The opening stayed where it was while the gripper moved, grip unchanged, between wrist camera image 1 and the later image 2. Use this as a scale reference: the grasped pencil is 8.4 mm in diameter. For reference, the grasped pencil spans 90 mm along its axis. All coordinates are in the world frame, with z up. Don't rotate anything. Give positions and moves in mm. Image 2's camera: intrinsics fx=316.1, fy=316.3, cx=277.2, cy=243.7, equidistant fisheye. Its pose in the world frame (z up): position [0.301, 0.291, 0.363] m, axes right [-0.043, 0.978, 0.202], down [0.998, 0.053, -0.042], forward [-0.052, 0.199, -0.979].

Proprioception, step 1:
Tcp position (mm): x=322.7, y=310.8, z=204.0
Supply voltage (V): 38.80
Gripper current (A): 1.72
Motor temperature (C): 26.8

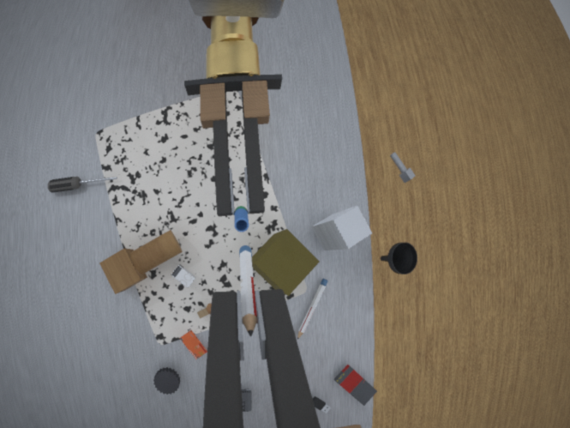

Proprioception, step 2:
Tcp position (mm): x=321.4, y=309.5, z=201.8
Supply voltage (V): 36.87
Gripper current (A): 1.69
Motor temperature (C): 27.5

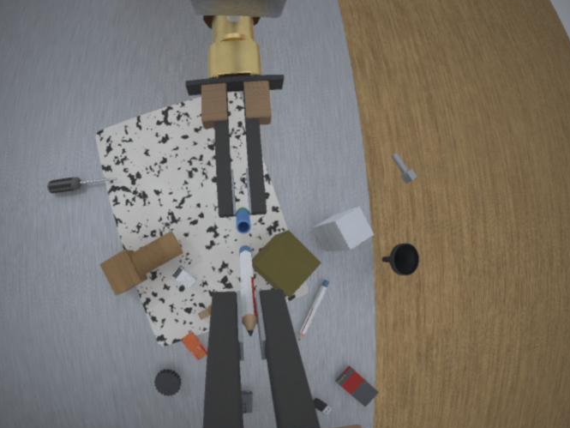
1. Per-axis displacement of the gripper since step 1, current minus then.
x=-1.3, y=-1.3, z=-2.2
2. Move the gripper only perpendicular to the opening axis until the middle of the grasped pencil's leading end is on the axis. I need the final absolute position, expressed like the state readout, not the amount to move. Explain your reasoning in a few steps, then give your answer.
Now at x=321.4, y=309.5, z=201.8
Move by x=-6.1, y=-1.2, z=3.0
x: 321.4 - 6.1 = 315.3
y: 309.5 - 1.2 = 308.3
z: 201.8 + 3.0 = 204.8
Final answer: x=315.3, y=308.3, z=204.8
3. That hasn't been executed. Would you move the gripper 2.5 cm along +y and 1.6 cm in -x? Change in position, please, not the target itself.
x=-16.0, y=25.0, z=0.0
